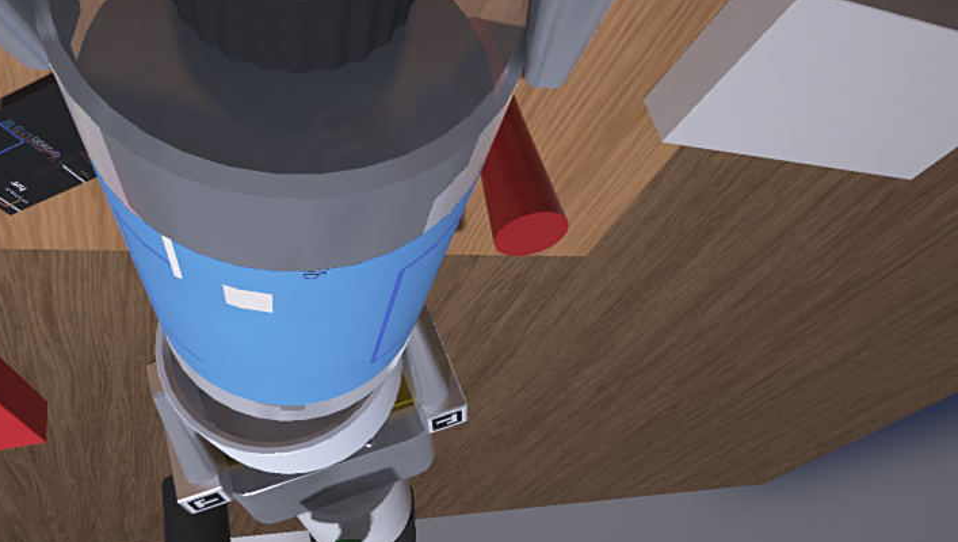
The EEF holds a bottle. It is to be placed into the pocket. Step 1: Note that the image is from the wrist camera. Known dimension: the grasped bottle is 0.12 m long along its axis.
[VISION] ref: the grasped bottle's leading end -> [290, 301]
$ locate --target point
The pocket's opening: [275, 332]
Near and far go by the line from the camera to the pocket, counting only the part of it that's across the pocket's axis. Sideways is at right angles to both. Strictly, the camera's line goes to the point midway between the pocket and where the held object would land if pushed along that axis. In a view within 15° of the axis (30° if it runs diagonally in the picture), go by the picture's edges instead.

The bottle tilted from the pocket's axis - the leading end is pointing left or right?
Left
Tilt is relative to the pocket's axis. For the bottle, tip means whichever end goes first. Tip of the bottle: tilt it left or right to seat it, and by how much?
Right by 9°
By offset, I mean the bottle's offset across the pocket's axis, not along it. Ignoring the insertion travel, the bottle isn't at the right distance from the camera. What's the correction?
Move it farther from the camera.
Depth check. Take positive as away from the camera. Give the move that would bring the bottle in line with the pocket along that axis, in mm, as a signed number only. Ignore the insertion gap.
+14.5
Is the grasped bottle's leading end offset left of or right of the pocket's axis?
Right
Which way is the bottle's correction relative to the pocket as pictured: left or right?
Left
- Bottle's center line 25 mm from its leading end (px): [290, 258]
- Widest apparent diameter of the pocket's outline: 220 px
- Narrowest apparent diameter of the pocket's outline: 201 px
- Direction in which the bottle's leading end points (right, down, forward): [-0.11, 0.36, 0.93]
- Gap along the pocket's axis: 50.0 mm
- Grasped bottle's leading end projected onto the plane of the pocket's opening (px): [317, 359]
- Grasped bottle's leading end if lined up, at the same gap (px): [239, 269]
